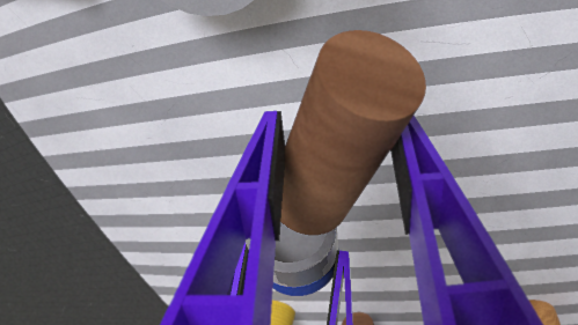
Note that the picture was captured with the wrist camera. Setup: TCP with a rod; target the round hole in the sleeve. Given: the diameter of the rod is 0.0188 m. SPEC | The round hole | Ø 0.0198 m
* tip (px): (309, 197)
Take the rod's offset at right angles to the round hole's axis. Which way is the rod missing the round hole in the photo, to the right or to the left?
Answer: It's missing it to the right.
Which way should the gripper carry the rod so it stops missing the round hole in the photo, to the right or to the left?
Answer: It should carry it to the left.
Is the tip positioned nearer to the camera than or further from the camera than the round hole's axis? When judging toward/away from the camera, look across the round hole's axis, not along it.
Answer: nearer
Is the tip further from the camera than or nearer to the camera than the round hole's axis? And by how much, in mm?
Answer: 2.5 mm nearer
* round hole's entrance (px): (289, 227)
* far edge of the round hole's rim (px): (283, 195)
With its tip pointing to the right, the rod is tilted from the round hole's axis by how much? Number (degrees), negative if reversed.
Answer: -17
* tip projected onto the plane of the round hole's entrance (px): (315, 231)
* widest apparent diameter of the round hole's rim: 74 px
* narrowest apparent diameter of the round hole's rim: 67 px
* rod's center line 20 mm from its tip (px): (331, 155)
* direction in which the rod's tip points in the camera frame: [-0.26, 0.55, 0.80]
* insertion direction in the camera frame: [0.03, 0.55, 0.83]
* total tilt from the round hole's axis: 17 deg
